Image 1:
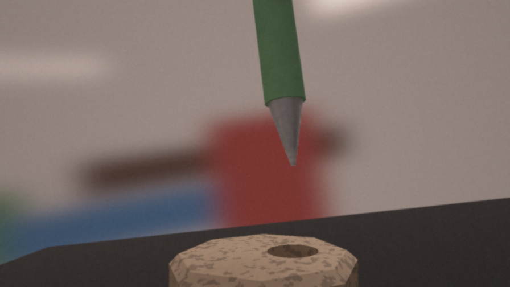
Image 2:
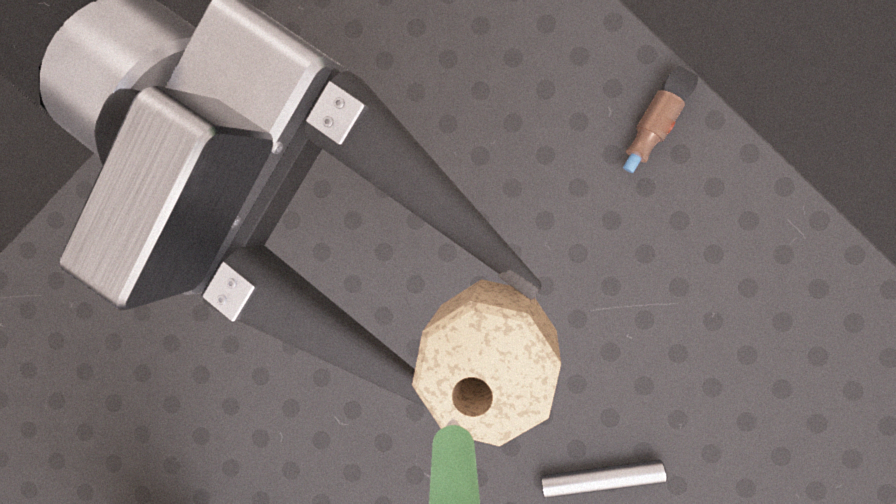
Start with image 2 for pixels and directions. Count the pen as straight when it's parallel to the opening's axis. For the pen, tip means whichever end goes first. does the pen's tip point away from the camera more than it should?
yes

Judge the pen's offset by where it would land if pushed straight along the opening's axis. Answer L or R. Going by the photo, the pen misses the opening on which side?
L

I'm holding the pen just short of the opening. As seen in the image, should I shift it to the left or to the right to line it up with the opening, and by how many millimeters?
To the right, 3.6 mm

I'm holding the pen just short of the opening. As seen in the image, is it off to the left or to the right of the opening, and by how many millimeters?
To the left, 3.6 mm

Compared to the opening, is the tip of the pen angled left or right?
Left.

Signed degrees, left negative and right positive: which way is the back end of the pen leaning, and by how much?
+8°

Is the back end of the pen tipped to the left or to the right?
right
